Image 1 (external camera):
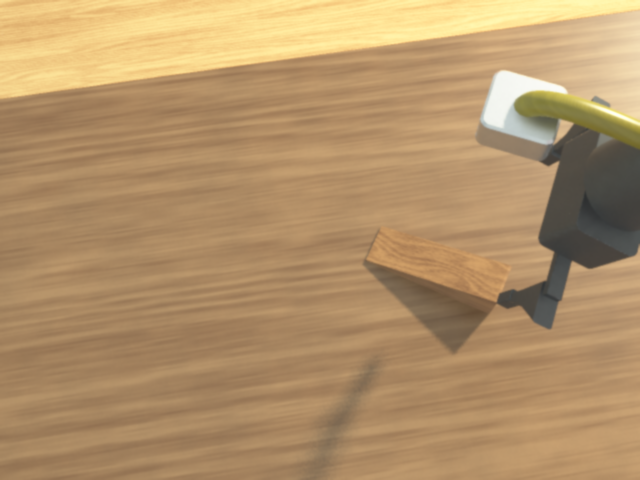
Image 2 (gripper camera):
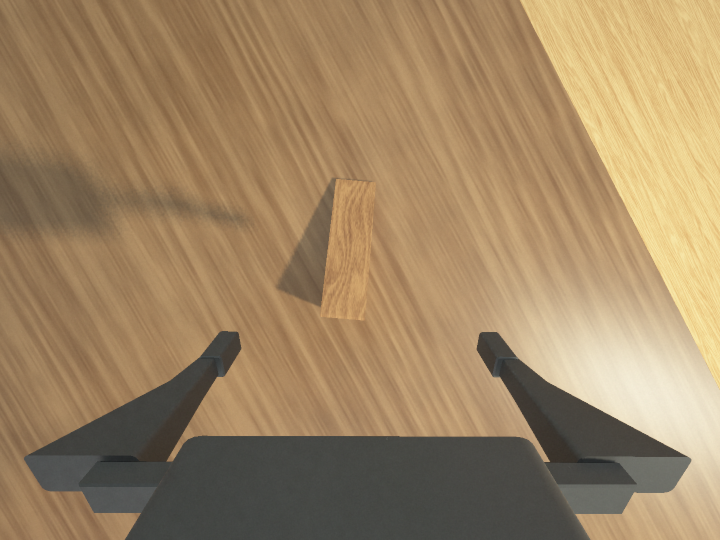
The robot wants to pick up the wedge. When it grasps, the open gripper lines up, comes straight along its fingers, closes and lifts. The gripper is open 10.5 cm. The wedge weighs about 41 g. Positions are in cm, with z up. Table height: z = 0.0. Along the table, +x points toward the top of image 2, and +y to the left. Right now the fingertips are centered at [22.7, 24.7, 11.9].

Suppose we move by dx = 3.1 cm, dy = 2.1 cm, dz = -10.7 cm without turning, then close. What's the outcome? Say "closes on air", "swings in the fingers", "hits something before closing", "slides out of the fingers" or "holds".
holds

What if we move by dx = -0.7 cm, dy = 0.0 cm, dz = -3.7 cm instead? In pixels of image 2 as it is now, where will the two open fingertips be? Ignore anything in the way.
[267, 333] and [450, 334]

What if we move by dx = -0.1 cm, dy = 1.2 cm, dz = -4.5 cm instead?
[251, 321] and [425, 322]

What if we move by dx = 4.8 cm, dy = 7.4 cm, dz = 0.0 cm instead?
[69, 231] and [310, 232]

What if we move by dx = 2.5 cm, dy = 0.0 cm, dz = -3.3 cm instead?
[264, 279] and [453, 280]

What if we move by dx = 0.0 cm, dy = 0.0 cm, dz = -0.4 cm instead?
[244, 337] and [473, 338]

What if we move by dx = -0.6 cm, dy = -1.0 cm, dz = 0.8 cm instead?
[256, 360] and [508, 361]

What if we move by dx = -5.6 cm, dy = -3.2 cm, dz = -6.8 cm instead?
[329, 393] and [482, 394]

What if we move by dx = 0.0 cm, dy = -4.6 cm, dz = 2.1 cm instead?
[341, 356] and [626, 357]
